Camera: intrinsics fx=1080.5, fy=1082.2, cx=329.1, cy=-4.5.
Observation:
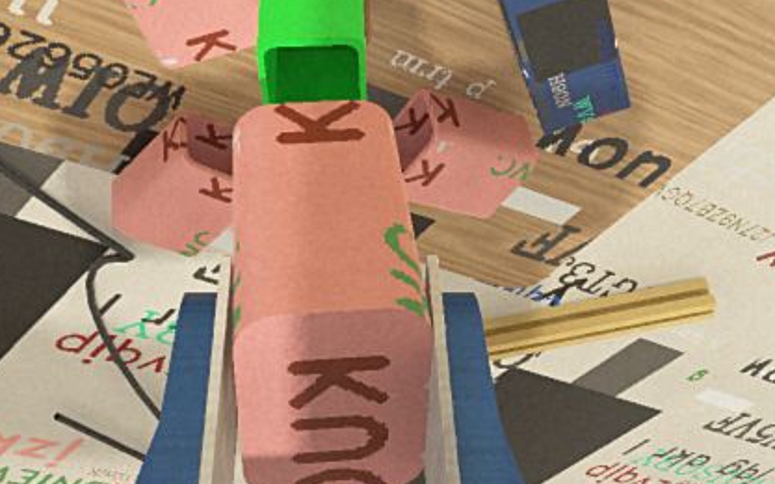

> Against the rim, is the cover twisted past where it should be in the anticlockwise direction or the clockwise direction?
clockwise
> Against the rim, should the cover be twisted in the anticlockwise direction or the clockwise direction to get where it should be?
anticlockwise
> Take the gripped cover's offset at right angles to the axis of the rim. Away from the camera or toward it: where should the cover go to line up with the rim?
Toward it
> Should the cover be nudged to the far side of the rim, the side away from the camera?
No
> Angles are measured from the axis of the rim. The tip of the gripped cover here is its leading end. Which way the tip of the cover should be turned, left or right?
It should be turned to the right.
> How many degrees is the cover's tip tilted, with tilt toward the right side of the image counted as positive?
-3.9°
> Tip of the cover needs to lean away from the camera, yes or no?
No
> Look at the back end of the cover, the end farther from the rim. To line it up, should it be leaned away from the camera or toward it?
Away
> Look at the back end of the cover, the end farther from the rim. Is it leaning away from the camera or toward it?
Toward it
